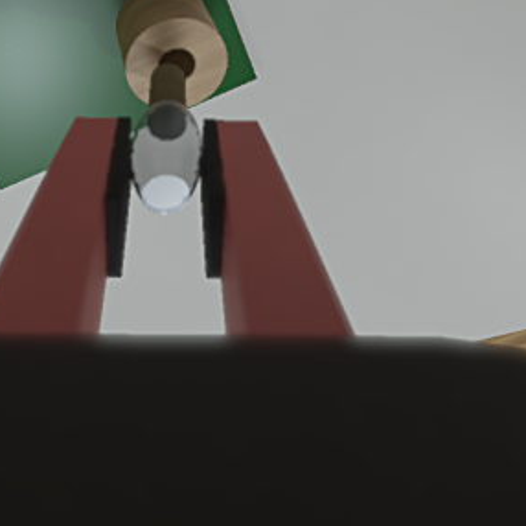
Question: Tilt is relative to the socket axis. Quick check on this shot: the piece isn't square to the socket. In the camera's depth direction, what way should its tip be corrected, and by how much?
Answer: Toward the camera, 10°
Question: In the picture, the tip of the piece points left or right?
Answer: right
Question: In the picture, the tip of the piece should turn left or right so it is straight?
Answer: left
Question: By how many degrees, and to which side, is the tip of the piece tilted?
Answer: 7° to the right
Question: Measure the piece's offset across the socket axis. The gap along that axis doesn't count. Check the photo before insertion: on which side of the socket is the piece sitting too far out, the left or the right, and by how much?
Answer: The left, 2.9 mm
